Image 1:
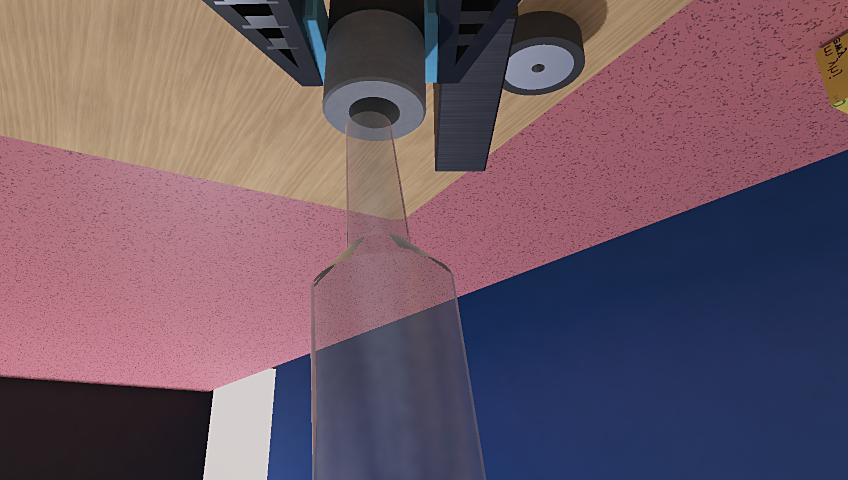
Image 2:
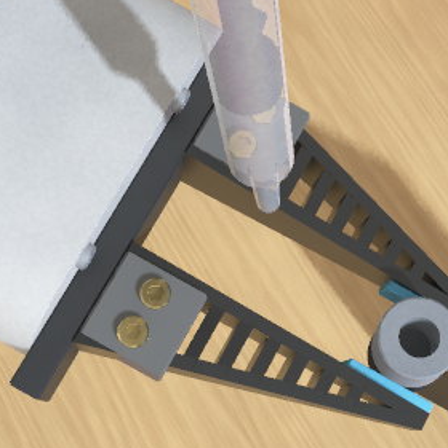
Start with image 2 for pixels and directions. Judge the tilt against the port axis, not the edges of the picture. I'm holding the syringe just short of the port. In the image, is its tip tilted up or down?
Down
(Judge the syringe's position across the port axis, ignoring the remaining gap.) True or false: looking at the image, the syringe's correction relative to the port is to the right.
True
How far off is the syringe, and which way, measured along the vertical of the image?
18 mm toward the top
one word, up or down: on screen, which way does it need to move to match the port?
down
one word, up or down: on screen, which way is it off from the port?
up
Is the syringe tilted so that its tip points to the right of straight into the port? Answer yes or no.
yes
